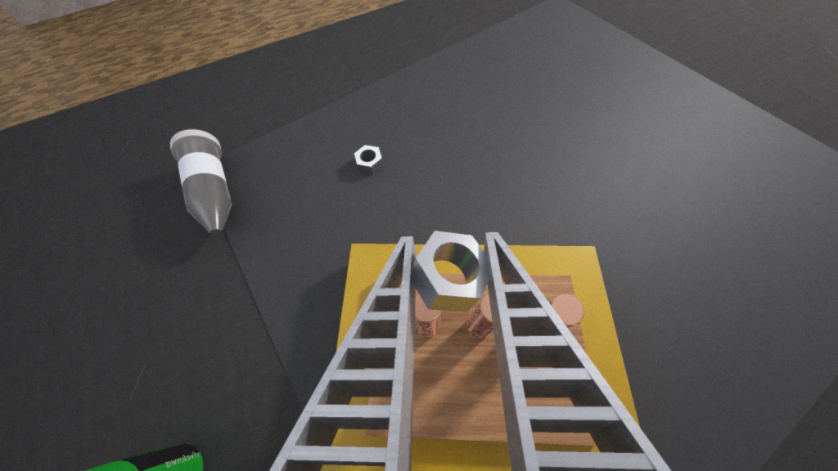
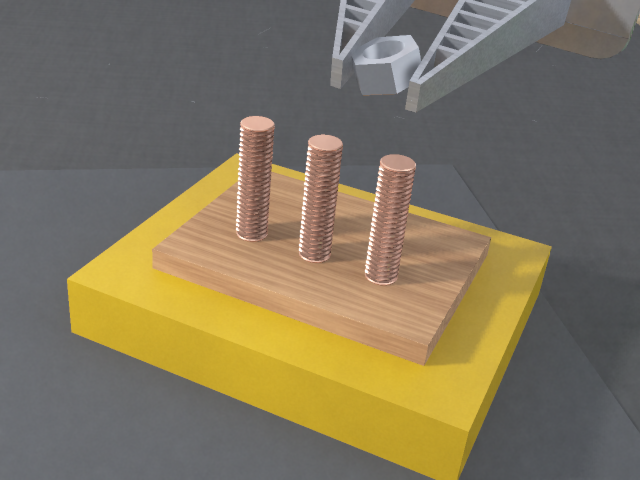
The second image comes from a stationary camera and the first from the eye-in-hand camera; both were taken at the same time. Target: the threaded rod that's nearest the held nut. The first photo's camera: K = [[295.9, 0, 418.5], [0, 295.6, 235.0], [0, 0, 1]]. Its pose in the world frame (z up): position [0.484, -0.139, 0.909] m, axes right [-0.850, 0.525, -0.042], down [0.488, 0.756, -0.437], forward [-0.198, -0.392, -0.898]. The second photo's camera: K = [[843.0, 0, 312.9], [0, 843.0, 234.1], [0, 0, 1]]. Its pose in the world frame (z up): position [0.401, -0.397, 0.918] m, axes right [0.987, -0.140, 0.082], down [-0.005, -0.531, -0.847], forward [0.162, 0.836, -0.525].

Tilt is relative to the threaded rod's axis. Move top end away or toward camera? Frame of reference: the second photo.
away

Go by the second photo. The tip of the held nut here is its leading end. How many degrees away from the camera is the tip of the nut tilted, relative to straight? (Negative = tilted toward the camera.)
4.7°

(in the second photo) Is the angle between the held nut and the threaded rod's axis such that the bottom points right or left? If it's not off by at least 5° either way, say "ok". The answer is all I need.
Right

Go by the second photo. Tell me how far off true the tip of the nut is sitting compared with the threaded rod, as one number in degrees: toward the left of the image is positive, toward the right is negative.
-17.9°

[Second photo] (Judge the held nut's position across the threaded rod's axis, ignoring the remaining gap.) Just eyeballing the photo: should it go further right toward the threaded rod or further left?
It should go further right.
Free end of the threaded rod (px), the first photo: (426, 305)
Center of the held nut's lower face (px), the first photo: (444, 279)
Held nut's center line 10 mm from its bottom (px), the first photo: (456, 262)
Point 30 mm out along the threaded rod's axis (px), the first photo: (424, 281)
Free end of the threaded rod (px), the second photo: (398, 161)
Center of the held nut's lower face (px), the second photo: (389, 80)
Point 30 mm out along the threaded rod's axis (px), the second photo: (411, 73)
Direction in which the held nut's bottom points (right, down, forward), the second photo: [0.24, 0.81, 0.54]
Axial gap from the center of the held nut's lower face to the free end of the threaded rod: 27.0 mm
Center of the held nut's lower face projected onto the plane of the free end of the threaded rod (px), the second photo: (379, 159)
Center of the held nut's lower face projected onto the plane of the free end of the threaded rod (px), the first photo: (442, 301)
